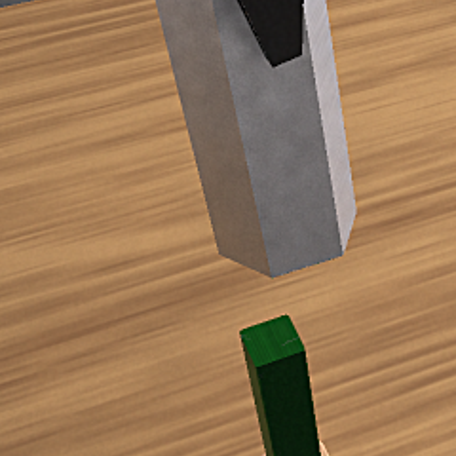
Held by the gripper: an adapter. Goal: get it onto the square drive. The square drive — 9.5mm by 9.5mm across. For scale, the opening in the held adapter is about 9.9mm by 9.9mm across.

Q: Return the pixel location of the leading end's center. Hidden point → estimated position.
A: (288, 234)
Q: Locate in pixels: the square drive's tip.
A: (272, 340)
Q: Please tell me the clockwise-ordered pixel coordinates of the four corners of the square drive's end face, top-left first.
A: (238, 330), (287, 313), (306, 349), (255, 367)
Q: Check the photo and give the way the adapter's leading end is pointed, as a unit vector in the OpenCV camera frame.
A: [0.13, 0.73, 0.67]
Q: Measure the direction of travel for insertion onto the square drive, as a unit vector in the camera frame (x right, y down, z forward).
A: [0.08, 0.62, 0.78]
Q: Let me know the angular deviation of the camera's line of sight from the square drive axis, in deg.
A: 42
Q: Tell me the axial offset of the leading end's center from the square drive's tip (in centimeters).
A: 2.73
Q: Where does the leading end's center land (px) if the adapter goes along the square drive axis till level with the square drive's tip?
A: (305, 346)
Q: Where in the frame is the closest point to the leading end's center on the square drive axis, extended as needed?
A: (251, 228)
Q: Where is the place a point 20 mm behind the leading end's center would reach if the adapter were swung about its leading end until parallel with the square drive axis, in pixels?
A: (273, 133)
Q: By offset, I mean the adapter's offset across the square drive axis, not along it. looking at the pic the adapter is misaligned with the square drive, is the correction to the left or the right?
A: to the left
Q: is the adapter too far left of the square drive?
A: no
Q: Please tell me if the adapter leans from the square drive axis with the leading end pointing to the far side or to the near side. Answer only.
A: Near side
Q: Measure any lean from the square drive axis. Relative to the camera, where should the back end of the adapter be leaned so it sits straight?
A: Toward the camera
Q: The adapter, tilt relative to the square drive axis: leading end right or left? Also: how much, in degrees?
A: 2° right
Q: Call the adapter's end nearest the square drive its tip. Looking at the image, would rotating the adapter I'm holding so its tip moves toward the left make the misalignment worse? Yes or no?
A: No
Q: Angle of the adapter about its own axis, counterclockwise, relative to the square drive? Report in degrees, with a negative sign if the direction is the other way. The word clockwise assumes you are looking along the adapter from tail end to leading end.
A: -32
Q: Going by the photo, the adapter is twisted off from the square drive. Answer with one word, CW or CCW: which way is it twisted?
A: CW
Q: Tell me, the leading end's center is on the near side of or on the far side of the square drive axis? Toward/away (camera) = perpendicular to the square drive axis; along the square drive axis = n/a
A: Near side
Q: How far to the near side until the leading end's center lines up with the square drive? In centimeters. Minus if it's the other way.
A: -0.28
